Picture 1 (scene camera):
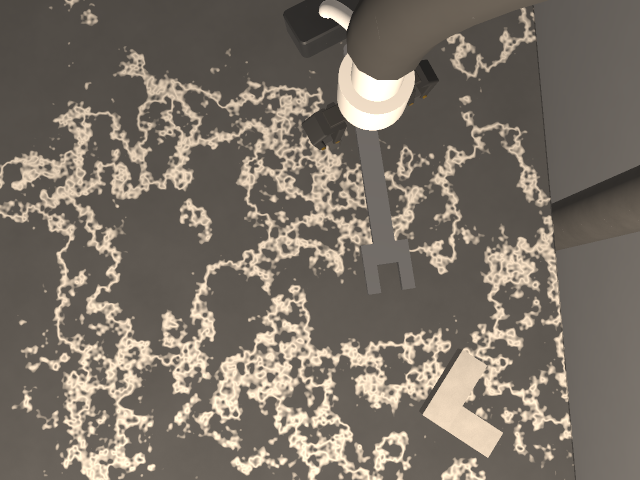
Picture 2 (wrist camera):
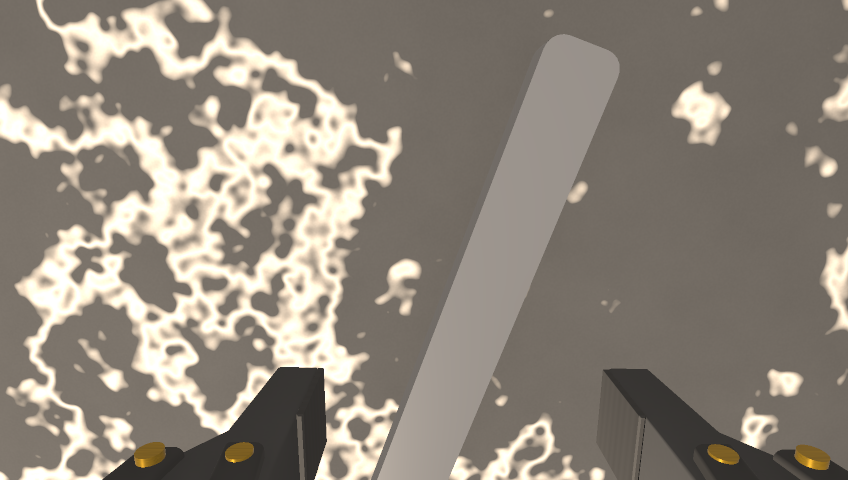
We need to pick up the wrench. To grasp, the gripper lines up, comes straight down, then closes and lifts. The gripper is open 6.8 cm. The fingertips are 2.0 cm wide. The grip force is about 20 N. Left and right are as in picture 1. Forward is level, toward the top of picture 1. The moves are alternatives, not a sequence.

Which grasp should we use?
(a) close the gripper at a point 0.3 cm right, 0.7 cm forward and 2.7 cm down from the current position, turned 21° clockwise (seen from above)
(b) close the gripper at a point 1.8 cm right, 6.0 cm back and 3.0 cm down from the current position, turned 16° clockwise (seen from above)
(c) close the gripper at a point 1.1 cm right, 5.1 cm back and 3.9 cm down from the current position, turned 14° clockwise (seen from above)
(c)

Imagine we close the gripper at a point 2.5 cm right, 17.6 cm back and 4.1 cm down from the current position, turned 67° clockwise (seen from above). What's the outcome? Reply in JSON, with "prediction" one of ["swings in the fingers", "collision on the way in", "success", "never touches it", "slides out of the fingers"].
{"prediction": "collision on the way in"}

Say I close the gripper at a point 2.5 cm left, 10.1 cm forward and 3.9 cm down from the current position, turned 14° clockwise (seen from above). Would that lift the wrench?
No
